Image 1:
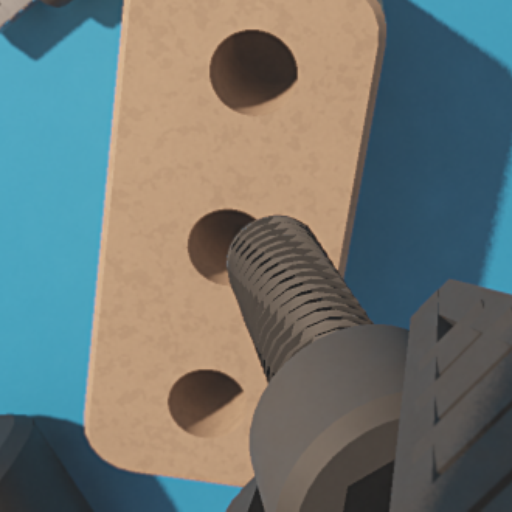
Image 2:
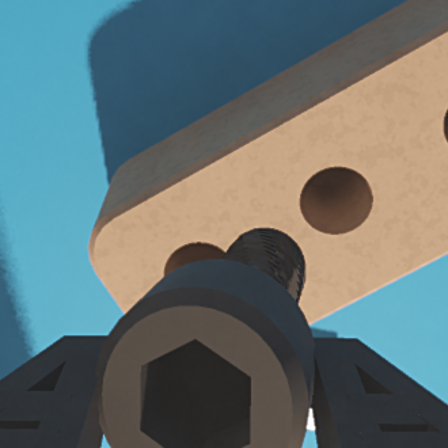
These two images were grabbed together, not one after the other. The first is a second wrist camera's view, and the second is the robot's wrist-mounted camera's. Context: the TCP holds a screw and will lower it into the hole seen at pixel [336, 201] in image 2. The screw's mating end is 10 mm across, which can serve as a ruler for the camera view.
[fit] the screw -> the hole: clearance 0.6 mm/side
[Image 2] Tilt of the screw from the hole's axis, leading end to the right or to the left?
right

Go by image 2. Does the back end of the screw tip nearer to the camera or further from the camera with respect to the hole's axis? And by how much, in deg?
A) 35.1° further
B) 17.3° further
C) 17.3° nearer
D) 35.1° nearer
C

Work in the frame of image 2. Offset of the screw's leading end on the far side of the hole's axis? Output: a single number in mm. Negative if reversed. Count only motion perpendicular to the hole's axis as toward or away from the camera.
-4.0
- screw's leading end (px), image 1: [272, 257]
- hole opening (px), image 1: [229, 247]
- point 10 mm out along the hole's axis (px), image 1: [215, 284]
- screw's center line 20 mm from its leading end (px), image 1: [325, 361]
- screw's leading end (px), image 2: [266, 266]
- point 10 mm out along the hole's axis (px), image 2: [348, 231]
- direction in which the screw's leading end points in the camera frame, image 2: [0.21, 0.01, 0.98]
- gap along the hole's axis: 20.6 mm
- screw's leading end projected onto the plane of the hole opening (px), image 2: [256, 197]
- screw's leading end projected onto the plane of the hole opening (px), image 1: [290, 186]

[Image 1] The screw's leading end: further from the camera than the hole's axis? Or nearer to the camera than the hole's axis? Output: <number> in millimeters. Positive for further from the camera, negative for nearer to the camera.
-10.9

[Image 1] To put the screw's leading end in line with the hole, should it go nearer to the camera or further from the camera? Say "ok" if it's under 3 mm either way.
further
